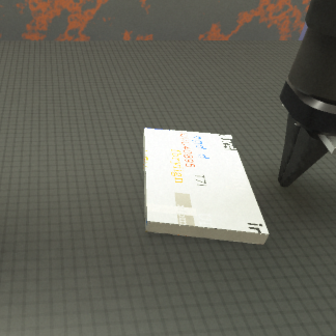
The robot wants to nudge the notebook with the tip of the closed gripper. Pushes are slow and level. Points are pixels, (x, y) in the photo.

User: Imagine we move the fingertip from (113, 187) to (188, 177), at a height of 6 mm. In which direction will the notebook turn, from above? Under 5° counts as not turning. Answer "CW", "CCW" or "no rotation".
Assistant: no rotation
